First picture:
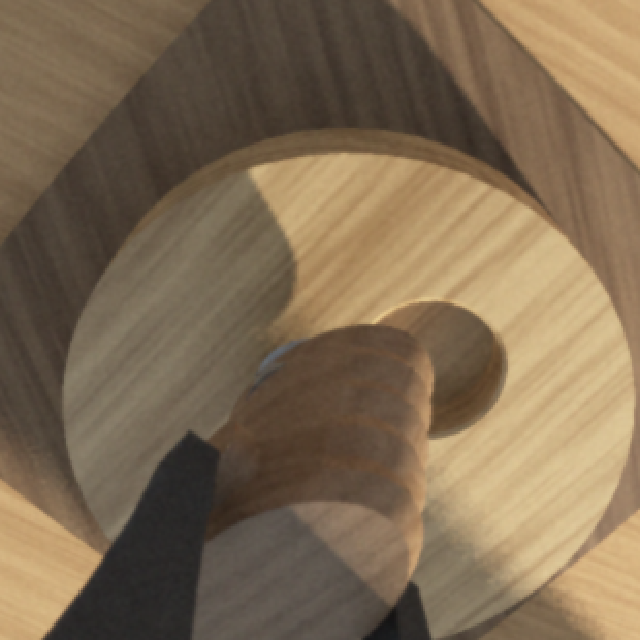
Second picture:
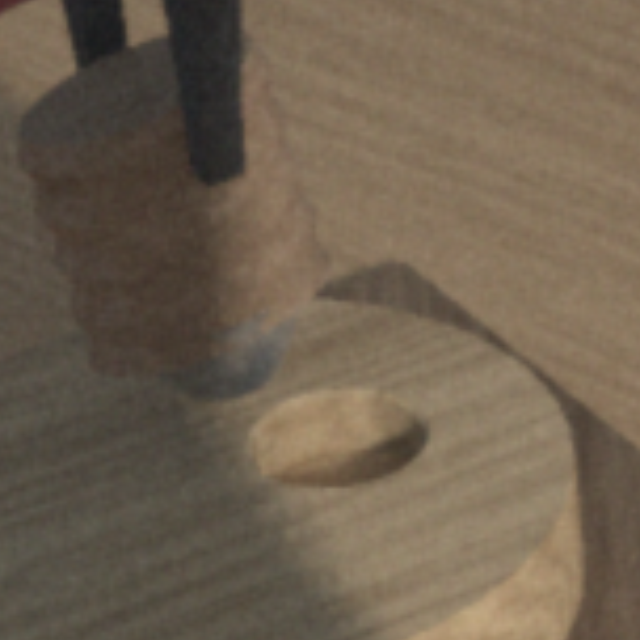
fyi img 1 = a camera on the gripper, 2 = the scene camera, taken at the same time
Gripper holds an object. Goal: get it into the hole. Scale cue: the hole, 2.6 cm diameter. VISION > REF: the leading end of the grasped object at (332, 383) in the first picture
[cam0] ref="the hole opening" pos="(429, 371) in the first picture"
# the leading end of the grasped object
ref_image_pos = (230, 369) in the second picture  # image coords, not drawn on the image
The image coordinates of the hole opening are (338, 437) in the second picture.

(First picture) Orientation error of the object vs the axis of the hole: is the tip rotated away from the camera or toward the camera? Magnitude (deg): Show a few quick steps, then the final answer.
Tip at (332, 383)
50 mm back along its center line: (279, 598)
If it were straight, that would be at (335, 579)
The difference has a component of 16.5 px away from the camera
At about 6.55 px/mm, that's 16.5 / 6.55 = 2.5 mm
Its back end leans asin(2.5 / 50) = 3° that way, so its tip points toward the camera
So: toward, 3°
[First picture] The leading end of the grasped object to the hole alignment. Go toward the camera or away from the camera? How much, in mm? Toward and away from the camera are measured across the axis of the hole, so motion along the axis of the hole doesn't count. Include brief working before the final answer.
The first picture: tip at (332, 383), hole at (429, 371)
The second picture: tip at (230, 369), hole at (338, 437)
Let g be the gap along the axis, d the offset away from the first picture's camera, and s the offset to the right in the first picture
s ≈ -16.3 mm
In the first picture it looks -1.5 mm out along the axis: 0.46 g + 0.88 d + 0.1 s = -1.5
In the second picture it looks 12.1 mm out along the axis: 0.84 g - 0.52 d - 0.13 s = 12.1
Solving: g = 9.0 mm, d = -4.6 mm
So: away, 4.6 mm
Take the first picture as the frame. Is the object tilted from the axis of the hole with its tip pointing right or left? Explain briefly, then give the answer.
Tip at (332, 383)
50 mm back along its center line: (279, 598)
If it were straight, that would be at (335, 579)
The difference has a component of 59.5 px left
At about 8.58 px/mm, that's 59.5 / 8.58 = 6.9 mm
Its back end leans asin(6.9 / 50) = 8° that way, so its tip points right
So: right
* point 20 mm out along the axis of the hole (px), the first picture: (442, 429)
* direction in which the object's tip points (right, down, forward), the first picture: [0.05, -0.35, 0.93]
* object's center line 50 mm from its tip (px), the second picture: (137, 85)
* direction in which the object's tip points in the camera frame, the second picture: [0.14, 0.77, 0.62]
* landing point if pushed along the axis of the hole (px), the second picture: (237, 419)
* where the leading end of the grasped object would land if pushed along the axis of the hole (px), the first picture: (332, 359)
